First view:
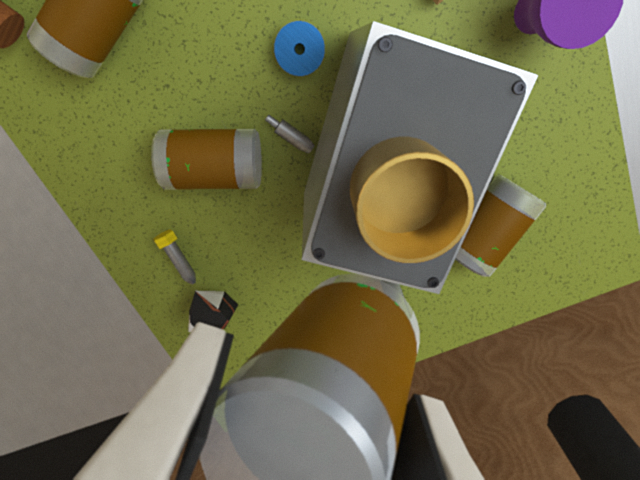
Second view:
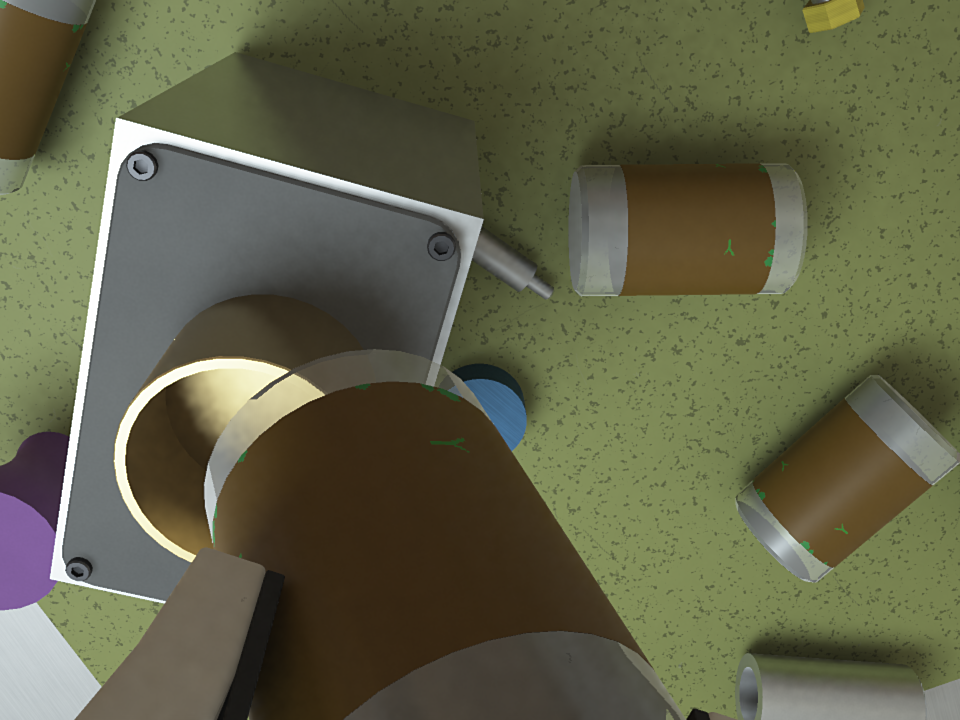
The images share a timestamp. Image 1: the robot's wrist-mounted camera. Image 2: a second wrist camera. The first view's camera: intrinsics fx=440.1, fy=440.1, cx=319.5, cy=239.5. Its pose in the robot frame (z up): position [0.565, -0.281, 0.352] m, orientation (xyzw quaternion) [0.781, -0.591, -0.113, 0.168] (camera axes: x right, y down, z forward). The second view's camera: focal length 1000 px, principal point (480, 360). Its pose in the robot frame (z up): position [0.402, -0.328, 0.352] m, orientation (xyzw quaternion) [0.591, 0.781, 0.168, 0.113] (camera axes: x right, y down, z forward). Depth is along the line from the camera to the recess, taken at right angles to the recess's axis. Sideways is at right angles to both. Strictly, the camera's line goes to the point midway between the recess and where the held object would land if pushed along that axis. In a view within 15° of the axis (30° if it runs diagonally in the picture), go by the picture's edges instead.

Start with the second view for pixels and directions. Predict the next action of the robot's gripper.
Tilt the held container's back end 21 deg left, pivoting on its leading end. Move the held container 18.3 mm left and 36.4 mm to the far side. Then slide it straight in.
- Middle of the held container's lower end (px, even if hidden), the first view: (358, 329)
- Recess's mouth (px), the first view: (415, 210)
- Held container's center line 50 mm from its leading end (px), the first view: (315, 411)
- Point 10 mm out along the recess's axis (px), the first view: (420, 218)
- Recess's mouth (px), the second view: (239, 471)
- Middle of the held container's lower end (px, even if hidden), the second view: (350, 468)
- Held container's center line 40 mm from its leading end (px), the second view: (430, 660)
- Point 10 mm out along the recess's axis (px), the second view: (230, 496)
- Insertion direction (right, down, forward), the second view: [-0.02, -0.40, 0.92]
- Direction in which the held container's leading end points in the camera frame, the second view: [-0.35, -0.50, 0.79]
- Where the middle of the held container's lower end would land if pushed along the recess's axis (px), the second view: (374, 345)
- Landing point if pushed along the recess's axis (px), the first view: (348, 268)

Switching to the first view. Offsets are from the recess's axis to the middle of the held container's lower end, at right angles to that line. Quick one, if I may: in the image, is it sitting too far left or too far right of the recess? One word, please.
left

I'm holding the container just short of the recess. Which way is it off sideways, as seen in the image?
Left.
